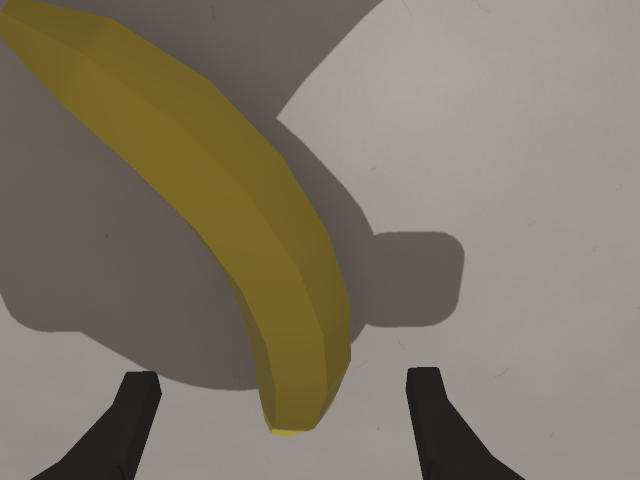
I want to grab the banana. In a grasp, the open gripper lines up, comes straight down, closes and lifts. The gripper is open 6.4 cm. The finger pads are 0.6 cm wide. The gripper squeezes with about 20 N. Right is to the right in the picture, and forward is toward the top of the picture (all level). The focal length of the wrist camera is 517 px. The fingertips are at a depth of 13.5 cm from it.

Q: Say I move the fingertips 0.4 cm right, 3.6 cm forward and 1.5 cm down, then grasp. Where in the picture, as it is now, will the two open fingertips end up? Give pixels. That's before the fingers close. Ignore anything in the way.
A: [168, 235] and [424, 231]

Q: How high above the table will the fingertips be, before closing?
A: 0.6 cm

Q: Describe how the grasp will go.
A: It's held firmly, and lifts cleanly.

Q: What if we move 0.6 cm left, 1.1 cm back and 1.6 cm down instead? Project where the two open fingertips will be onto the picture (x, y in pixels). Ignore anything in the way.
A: [158, 367] and [374, 364]

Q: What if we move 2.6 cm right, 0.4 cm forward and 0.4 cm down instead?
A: [261, 357] and [504, 354]

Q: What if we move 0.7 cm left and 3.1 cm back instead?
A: [152, 458] and [372, 455]

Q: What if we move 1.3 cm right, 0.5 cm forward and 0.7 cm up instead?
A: [201, 390] and [464, 386]

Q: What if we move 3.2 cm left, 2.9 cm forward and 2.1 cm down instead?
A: [42, 246] and [284, 243]
